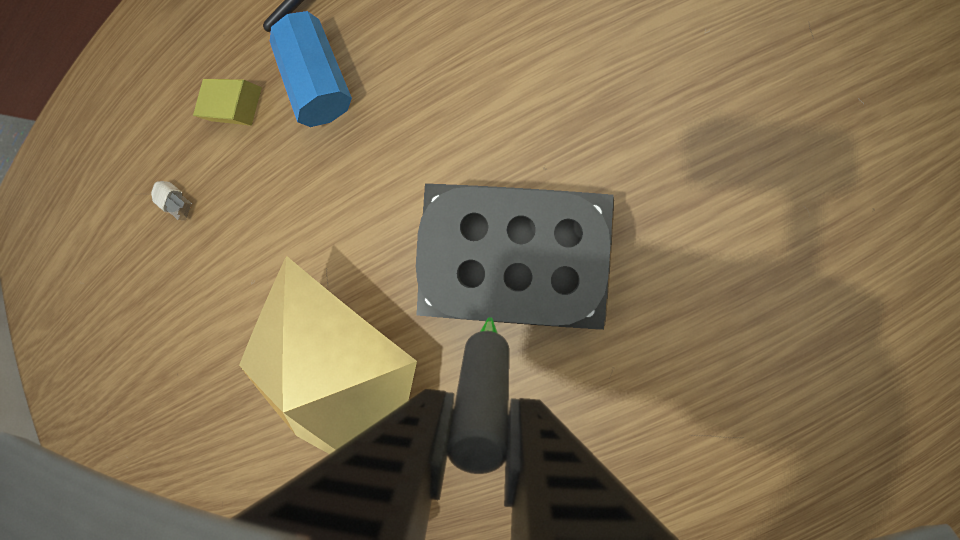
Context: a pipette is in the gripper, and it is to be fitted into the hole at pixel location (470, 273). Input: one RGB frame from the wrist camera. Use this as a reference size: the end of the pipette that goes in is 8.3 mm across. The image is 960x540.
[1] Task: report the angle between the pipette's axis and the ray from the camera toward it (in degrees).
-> 26 deg

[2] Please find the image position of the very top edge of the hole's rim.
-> [470, 259]

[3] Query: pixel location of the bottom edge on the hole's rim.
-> [470, 288]

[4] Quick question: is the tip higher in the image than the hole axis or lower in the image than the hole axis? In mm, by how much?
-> lower, 13 mm

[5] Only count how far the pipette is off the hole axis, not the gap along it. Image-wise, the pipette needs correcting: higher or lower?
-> Higher

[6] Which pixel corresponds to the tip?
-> [489, 319]

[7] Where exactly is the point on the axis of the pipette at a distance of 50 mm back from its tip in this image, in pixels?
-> [479, 423]

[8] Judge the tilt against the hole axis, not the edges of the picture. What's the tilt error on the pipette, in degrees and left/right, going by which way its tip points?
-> 2° left

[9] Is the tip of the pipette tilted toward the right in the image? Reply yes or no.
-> no

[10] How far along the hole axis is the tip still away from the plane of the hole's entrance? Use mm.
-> Hard to tell when looking along the axis: probably 13 to 30 mm. A side view would settle it.

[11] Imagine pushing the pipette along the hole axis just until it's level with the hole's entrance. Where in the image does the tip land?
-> [494, 312]

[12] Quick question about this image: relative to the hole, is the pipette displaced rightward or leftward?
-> It's displaced rightward.

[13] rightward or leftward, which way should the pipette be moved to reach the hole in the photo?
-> leftward

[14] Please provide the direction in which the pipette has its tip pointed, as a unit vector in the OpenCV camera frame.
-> [0.06, -0.34, 0.94]

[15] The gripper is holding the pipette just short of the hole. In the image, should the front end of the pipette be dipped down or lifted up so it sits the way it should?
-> down

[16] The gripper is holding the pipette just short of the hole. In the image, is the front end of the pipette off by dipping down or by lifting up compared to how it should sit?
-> up

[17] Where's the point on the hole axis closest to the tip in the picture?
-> [463, 276]
